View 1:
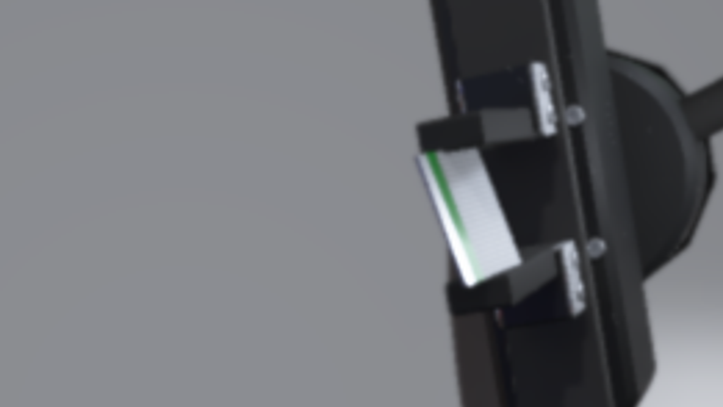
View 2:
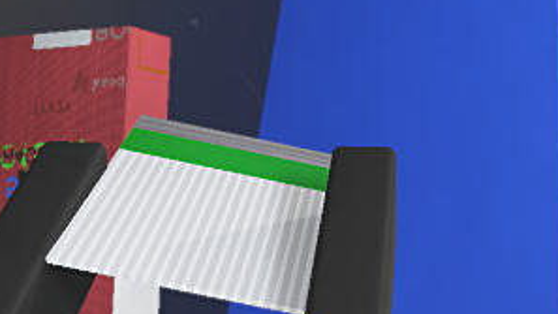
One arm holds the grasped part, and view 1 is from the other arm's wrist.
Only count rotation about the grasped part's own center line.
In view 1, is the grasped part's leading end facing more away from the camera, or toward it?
Toward
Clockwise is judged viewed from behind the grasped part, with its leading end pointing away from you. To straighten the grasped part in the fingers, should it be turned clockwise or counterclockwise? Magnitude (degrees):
Counterclockwise, 12 degrees
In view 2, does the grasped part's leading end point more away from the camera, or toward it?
Away
